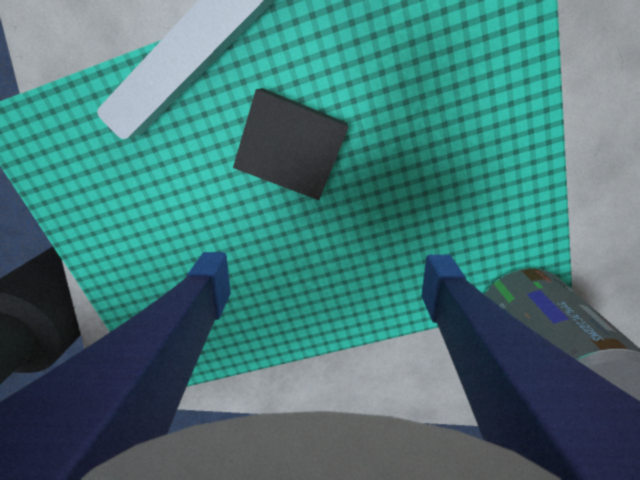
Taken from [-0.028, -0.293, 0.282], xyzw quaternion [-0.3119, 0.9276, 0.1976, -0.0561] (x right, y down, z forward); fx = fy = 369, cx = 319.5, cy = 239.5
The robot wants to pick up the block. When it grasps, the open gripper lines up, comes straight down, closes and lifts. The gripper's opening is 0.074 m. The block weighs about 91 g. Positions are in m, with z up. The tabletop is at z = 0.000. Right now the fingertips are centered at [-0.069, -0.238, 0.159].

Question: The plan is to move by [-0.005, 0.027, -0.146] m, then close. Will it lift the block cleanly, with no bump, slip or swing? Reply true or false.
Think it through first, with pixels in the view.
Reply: Open fingertips: [261, 209] and [358, 210]
Their height above the table: 0.013 m
Way in: clear.
Between the pads: nothing. They close 0.005 m to the side of it.
Answer: false

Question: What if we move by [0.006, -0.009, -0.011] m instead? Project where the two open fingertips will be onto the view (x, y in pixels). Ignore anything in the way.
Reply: [236, 236] and [422, 237]

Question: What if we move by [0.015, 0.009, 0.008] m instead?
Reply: [173, 281] and [379, 283]

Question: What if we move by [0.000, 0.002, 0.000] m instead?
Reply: [225, 278] and [418, 280]

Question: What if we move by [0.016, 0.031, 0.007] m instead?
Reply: [147, 317] and [341, 319]

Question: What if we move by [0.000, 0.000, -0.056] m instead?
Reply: [255, 221] and [397, 223]

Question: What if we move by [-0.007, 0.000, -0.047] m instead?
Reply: [264, 236] and [411, 238]

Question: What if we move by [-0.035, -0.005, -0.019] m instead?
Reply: [312, 287] and [480, 289]

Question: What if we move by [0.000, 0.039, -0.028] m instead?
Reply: [201, 301] and [353, 303]
